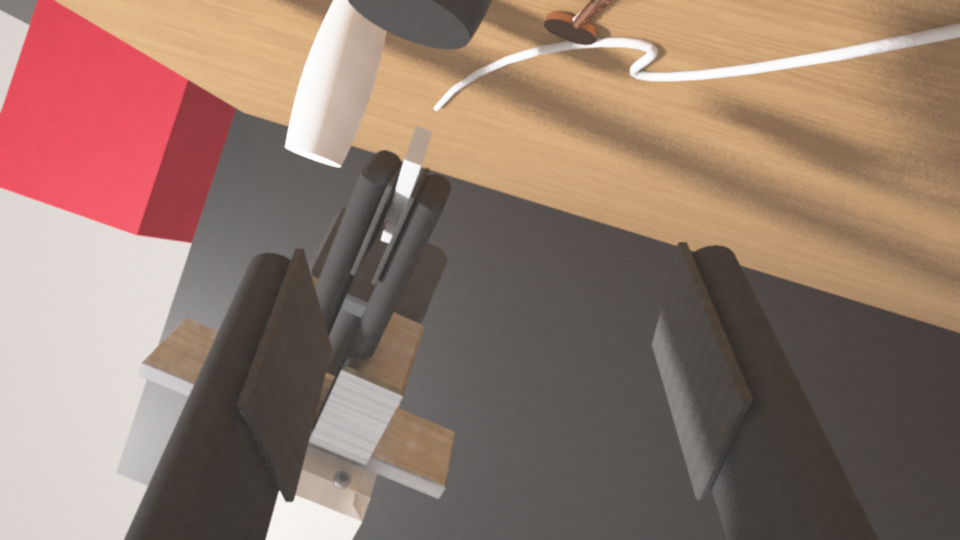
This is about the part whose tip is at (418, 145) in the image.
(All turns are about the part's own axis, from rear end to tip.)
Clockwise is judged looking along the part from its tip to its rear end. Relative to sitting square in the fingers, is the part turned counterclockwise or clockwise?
Counterclockwise
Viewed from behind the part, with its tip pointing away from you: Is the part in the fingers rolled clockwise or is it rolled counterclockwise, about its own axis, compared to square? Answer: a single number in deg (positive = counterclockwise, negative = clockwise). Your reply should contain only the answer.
-6.9
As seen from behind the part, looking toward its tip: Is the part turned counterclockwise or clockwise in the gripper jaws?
Clockwise
